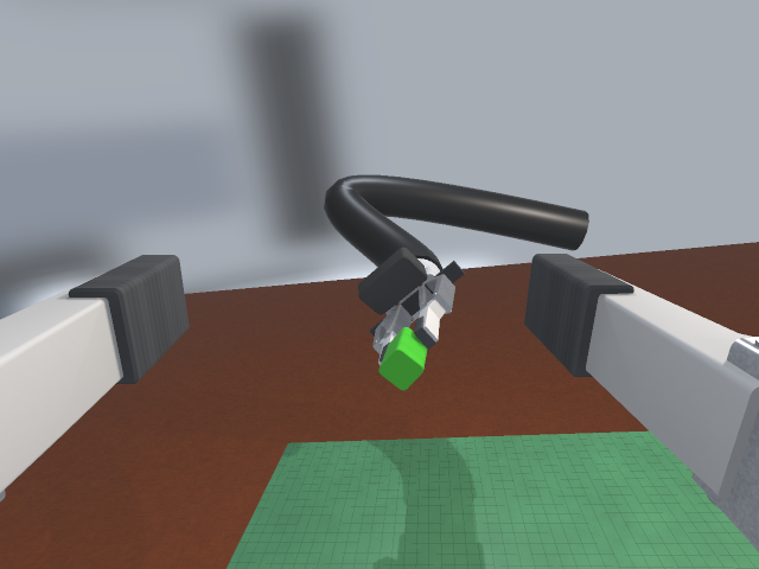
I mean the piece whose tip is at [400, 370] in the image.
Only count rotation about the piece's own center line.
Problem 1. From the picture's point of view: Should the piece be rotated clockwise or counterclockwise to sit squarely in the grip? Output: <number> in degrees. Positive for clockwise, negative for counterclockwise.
10
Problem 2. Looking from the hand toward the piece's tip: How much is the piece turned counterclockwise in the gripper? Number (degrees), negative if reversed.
-10
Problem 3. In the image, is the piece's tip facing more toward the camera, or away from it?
Toward
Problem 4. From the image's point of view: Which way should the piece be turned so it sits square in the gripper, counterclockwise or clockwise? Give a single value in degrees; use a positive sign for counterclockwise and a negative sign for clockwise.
-10
